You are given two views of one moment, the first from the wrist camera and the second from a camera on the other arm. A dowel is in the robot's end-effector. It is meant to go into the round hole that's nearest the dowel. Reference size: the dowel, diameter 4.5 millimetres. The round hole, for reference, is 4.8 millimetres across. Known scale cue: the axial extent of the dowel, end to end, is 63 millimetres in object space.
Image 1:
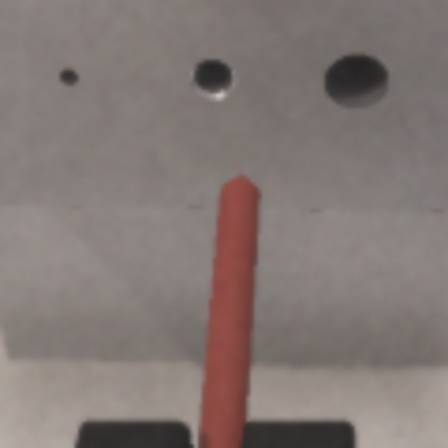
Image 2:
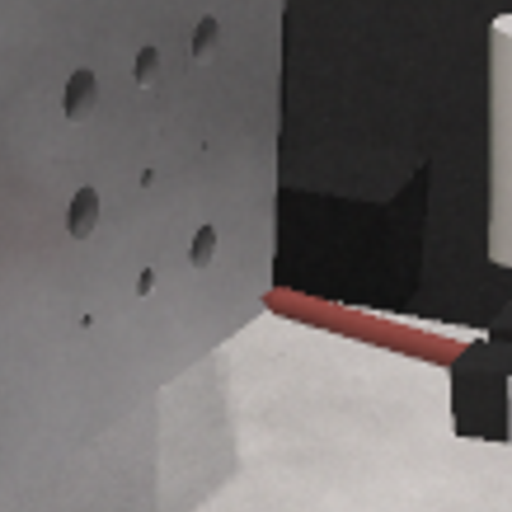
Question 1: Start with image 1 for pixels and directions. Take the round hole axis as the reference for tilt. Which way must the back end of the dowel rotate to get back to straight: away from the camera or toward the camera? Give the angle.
Toward the camera, 3°
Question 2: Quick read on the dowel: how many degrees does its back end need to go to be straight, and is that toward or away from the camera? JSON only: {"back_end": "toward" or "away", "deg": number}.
{"back_end": "toward", "deg": 3}
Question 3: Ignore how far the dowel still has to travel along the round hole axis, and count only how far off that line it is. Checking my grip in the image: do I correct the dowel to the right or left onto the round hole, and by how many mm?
Left, 4.2 mm
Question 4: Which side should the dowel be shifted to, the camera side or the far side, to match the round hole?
The far side, 0.9 mm.
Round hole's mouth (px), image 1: [213, 79]
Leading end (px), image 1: [241, 177]
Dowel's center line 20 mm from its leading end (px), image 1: [231, 314]
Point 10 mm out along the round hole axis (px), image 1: [208, 130]
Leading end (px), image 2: [262, 296]
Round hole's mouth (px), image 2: [147, 282]
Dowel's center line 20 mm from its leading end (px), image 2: [376, 331]
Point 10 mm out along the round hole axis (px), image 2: [201, 296]
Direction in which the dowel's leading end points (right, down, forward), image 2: [-0.86, -0.31, 0.41]
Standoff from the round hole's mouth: 18.7 mm
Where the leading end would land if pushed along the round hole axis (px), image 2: [161, 271]
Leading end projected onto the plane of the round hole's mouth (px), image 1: [247, 77]
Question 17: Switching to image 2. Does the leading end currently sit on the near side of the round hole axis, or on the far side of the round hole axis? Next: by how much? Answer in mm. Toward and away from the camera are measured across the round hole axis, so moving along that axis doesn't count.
3.6 mm to the far side
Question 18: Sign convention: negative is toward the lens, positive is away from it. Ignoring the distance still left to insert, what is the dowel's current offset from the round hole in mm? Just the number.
3.6
